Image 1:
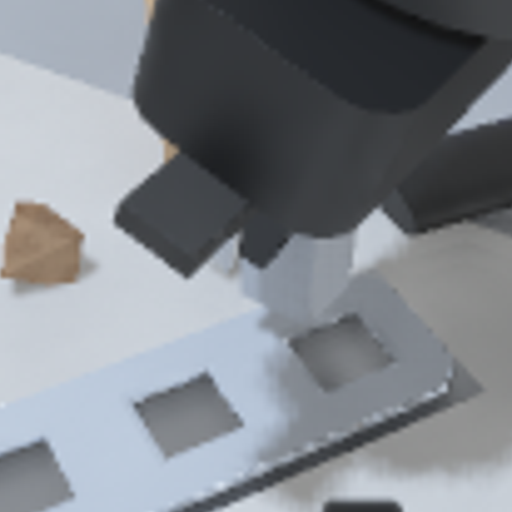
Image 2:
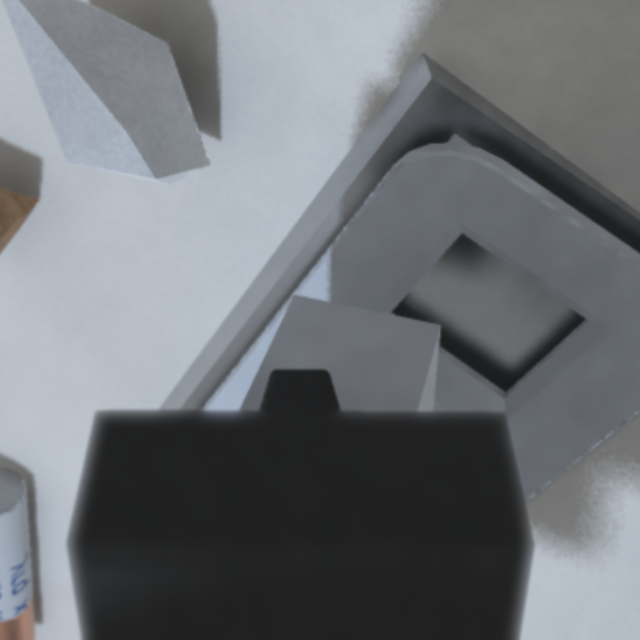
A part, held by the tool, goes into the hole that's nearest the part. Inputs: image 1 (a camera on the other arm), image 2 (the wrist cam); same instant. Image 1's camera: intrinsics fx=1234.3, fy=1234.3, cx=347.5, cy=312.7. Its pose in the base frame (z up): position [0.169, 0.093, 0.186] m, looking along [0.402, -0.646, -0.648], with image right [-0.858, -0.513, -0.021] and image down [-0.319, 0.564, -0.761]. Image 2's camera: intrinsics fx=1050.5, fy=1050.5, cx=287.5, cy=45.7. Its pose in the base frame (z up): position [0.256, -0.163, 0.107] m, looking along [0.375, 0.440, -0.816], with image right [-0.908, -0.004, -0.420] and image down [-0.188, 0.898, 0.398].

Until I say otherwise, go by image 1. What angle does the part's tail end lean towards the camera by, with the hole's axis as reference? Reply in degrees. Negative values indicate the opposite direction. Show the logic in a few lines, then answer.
If it were straight, the part would be seen about 47° from end-on
It's seen about 47° from end-on
Its tail end leans 47 - 47 = 0°
=> 0
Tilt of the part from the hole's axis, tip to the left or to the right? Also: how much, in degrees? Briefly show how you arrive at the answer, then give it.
Tip at (295, 290)
10 mm back along its center line: (298, 255)
If it were straight, that would be at (294, 255)
The difference has a component of 3.7 px to the right
At about 4.79 px/mm, that's 3.7 / 4.79 = 0.8 mm
Its tail end leans asin(0.8 / 10) = 5° that way, so its tip points to the left
=> Left, 5 degrees
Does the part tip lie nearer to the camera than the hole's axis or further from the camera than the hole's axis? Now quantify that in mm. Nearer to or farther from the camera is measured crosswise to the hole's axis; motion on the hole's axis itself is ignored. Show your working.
Image 1: tip at (295, 290), hole at (340, 347)
Image 2: tip at (364, 364), hole at (482, 324)
Let g be the gap along the axis, d the offset away from image 1's camera, and s the offset to the right in image 1
s ≈ -9.8 mm
In image 1 it looks 12.0 mm out along the axis: 0.7 g + 0.71 d + 0.02 s = 12.0
In image 2 it looks 9.0 mm out along the axis: 0.68 g - 0.56 d - 0.48 s = 9.0
Solving: g = 11.3 mm, d = 6.0 mm
=> Further, 6.0 mm
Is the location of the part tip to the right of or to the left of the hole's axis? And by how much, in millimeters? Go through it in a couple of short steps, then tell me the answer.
Tip at (295, 290), hole at (340, 347)
Gap along the axis ≈ 11.3 mm
Pushed straight in, it lands at (296, 328)
Its miss has a component of 44.8 px to the left
Scale that way ≈ 4.56 px/mm
Offset = 44.8 / 4.56 = 9.8 mm
=> Left, 9.8 mm
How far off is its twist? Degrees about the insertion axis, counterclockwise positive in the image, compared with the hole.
+28
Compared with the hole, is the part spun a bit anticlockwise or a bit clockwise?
anticlockwise
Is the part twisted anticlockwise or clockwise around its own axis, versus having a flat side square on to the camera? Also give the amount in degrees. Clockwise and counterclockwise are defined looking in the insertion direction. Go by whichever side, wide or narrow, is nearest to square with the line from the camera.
Clockwise, 30 degrees
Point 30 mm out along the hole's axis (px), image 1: (342, 243)
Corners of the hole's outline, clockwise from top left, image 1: (284, 336), (355, 308), (397, 358), (325, 389)
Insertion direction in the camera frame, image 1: [-0.02, 0.72, 0.70]
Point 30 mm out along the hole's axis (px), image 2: (418, 524)
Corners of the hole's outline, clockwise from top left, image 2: (460, 238), (588, 327), (502, 404), (384, 322)
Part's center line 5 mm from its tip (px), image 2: (353, 394)
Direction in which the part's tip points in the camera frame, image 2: [0.30, -0.41, 0.86]
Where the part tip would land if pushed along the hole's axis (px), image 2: (391, 302)
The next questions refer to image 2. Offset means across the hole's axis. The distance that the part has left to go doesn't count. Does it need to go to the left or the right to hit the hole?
right
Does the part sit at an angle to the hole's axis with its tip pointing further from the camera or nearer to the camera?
Further
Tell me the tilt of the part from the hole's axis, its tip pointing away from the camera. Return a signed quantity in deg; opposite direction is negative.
+3
